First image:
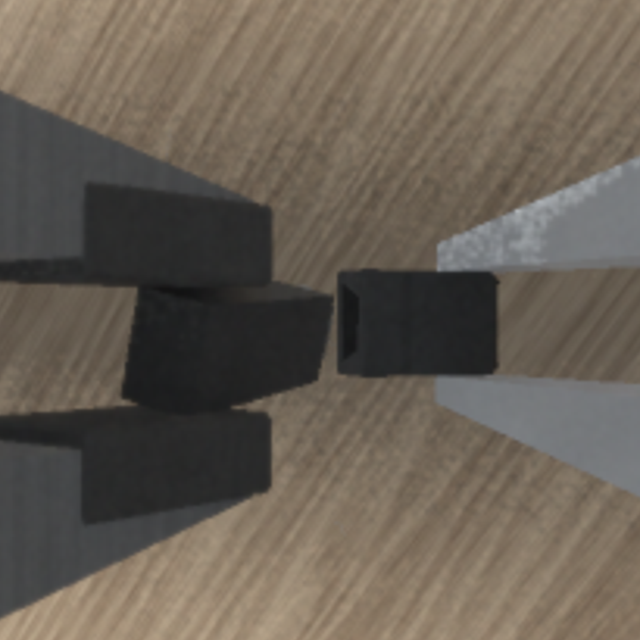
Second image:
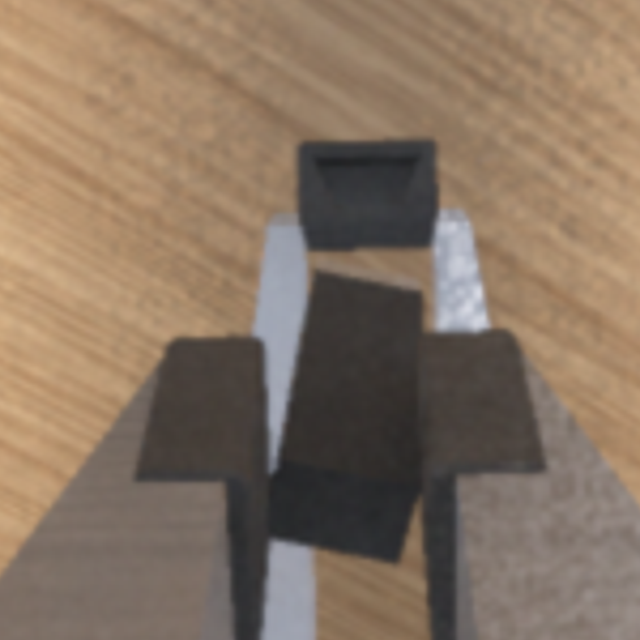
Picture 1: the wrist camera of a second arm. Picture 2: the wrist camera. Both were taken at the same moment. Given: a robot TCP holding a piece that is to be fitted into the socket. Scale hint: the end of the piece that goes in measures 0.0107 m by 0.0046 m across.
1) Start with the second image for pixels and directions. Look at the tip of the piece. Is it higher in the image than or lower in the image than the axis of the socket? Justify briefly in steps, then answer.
Tip at [364, 286], socket at [367, 180]
Gap along the axis ≈ 11.7 mm
Pushed straight in, it lands at [364, 300]
Its miss has a component of 119.9 px down in the image
Scale that way ≈ 8.98 px/mm
Offset = 119.9 / 8.98 = 13.4 mm
Answer: lower

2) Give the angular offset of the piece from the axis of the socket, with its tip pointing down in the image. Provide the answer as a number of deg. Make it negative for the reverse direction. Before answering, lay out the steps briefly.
Tip at [364, 286]
30 mm back along its center line: [345, 466]
If it were straight, that would be at [362, 242]
The difference has a component of 217.4 px down in the image
At about 11.41 px/mm, that's 217.4 / 11.41 = 19.1 mm
Its rear end leans asin(19.1 / 30) = 40° that way, so its tip points up in the image
Answer: -40

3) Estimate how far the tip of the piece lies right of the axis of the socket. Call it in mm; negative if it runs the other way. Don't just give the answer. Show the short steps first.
Tip at [364, 286], socket at [367, 180]
Gap along the axis ≈ 11.7 mm
Pushed straight in, it lands at [364, 300]
Its miss has a component of 3.1 px left
Scale that way ≈ 9.07 px/mm
Offset = 3.1 / 9.07 = 0.3 mm
Answer: -0.3

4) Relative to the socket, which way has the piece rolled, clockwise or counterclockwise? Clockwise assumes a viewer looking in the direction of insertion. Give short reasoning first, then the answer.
Across its tip, its midline runs from [317, 276] to [410, 296]
Matched to the socket, that would run from [316, 287] to [411, 286]
So it's rolled about 15° clockwise
Answer: clockwise
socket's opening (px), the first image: [349, 322]
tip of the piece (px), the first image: [315, 328]
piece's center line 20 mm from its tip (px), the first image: [241, 340]
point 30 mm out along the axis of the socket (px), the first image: [153, 321]
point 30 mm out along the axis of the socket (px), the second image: [366, 120]
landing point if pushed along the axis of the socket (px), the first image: [393, 328]

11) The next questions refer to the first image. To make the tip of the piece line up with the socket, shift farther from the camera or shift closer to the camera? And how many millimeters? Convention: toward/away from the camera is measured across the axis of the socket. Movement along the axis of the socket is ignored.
13.3 mm farther

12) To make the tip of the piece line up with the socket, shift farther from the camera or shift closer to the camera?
farther

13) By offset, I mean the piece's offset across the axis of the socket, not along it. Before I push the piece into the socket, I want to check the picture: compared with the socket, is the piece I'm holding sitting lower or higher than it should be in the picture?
lower

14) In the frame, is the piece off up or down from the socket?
down
